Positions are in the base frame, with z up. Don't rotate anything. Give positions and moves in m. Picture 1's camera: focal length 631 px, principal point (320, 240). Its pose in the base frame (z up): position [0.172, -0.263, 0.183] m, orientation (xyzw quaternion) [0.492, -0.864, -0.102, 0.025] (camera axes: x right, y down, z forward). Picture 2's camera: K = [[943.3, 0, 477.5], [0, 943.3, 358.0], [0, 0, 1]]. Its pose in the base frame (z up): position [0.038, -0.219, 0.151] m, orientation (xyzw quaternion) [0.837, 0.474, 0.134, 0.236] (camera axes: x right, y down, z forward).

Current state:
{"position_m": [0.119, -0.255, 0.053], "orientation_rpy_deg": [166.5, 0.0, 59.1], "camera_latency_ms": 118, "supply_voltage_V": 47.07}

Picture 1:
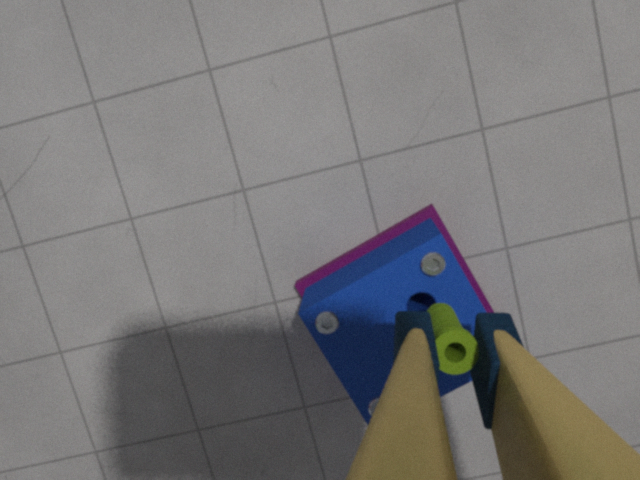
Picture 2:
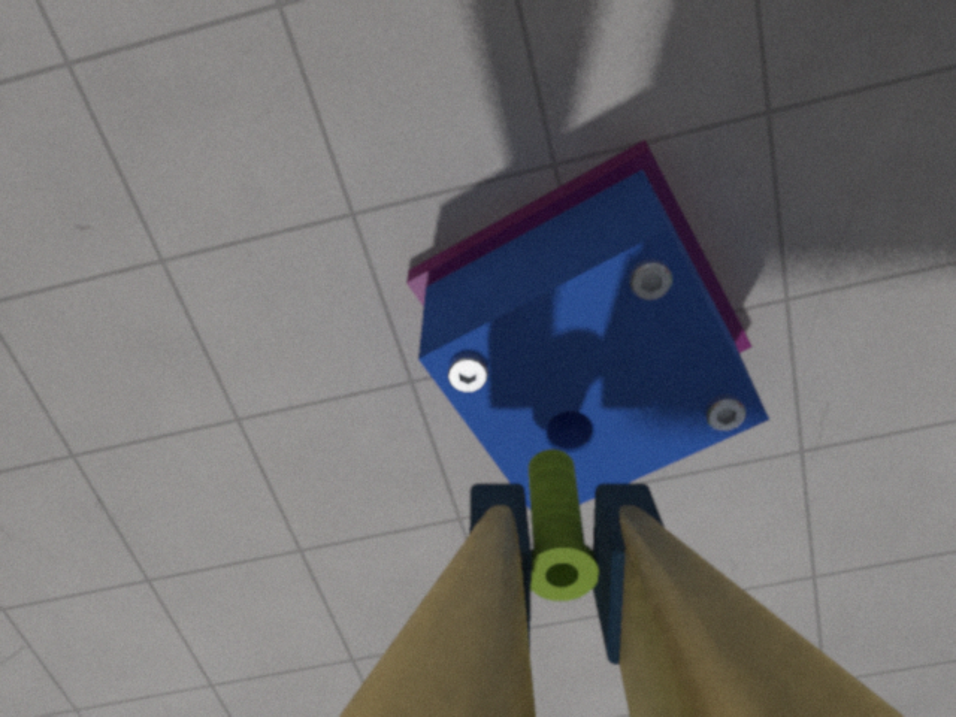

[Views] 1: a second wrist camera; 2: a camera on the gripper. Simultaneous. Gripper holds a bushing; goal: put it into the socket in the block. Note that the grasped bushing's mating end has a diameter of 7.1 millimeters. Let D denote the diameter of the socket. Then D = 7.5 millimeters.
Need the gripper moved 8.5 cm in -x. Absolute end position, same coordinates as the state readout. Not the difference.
[0.034, -0.255, 0.053]
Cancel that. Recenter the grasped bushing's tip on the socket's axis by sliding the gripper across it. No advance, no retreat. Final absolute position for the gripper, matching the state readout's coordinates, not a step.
[0.121, -0.252, 0.053]
